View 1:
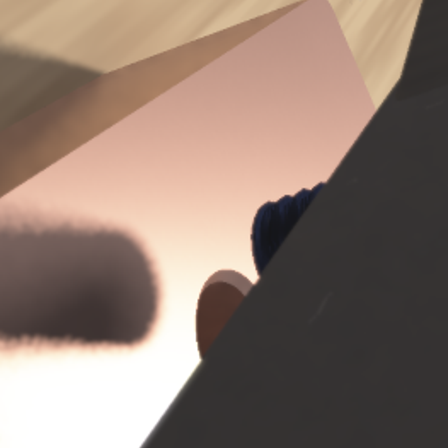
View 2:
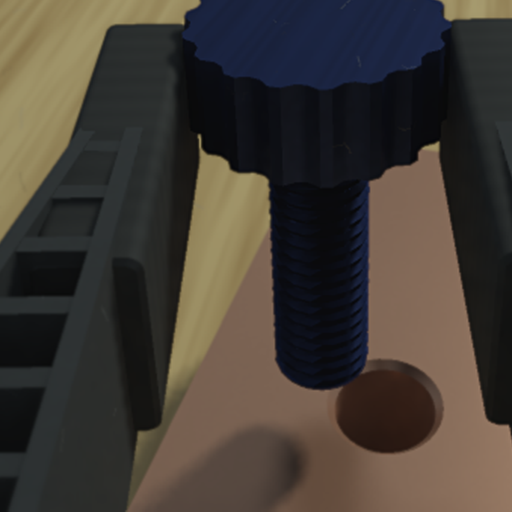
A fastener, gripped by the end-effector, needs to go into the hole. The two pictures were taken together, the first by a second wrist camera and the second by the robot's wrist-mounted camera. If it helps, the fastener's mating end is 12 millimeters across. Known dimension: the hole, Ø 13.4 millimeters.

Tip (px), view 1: [281, 260]
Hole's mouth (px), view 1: [240, 343]
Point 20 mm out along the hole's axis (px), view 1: [416, 285]
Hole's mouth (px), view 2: [385, 404]
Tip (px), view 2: [321, 356]
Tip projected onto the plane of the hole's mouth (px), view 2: [322, 408]
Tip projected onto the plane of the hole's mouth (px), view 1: [196, 288]
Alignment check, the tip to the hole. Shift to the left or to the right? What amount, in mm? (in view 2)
Right, 8.2 mm
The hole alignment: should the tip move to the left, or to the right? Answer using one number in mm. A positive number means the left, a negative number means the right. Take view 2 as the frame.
-8.2
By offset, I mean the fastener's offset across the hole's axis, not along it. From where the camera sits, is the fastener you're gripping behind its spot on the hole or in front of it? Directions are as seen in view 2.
In front
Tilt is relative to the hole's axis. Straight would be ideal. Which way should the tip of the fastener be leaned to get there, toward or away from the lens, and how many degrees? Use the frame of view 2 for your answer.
Away from the lens, 2°
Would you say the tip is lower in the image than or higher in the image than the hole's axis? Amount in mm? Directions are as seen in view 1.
Higher, 6.5 mm
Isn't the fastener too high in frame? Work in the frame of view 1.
Yes
